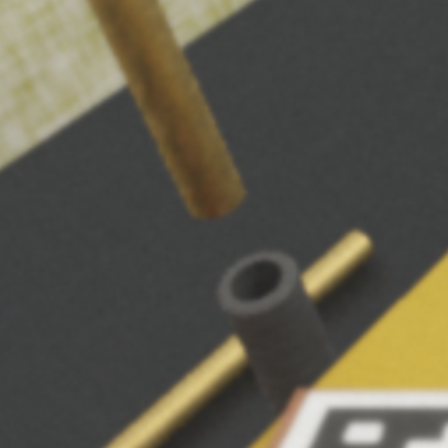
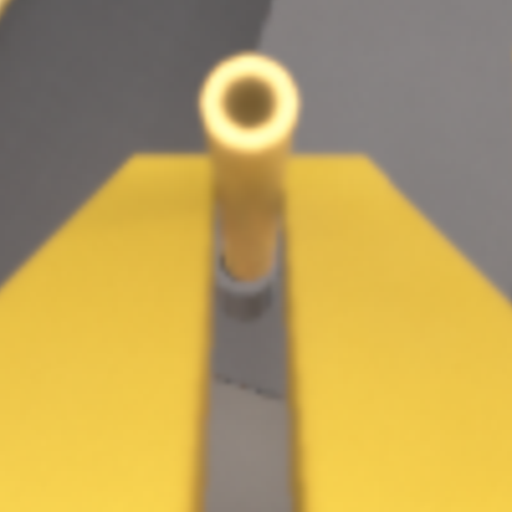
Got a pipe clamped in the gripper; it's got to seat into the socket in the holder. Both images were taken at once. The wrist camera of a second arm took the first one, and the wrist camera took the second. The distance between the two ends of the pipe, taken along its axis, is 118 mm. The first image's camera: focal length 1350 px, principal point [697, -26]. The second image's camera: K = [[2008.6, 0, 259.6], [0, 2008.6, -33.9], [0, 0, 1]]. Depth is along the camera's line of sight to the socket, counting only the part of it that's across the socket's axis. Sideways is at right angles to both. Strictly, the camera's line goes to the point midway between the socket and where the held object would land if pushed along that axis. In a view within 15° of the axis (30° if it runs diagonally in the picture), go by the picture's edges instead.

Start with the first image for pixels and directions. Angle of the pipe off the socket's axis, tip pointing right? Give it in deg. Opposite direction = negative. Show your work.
Tip at [217, 199]
20 mm back along its center line: [153, 64]
If it were straight, that would be at [153, 64]
The difference has a component of 0.0 px right
At about 10.45 px/mm, that's 0.0 / 10.45 = 0.0 mm
Its tail end leans asin(0.0 / 20) = 0° that way
Answer: 0

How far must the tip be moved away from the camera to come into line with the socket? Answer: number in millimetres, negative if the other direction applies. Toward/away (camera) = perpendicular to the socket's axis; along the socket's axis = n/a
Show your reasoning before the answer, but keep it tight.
Tip at [217, 199], socket at [256, 280]
Gap along the axis ≈ 15.1 mm
Pushed straight in, it lands at [258, 287]
Its miss has a component of 7.1 px toward the camera
Scale that way ≈ 5.84 px/mm
Offset = 7.1 / 5.84 = 1.2 mm
Answer: 1.2
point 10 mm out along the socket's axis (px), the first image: [229, 223]
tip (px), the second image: [248, 256]
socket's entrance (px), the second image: [243, 257]
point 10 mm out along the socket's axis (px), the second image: [243, 251]
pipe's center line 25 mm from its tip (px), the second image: [249, 236]
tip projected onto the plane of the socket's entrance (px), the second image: [248, 265]
